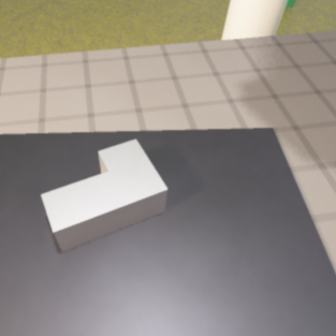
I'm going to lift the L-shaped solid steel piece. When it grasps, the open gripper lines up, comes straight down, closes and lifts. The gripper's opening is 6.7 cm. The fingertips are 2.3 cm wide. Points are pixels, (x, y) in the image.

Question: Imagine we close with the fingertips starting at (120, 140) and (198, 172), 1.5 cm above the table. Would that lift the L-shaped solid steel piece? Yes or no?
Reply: No
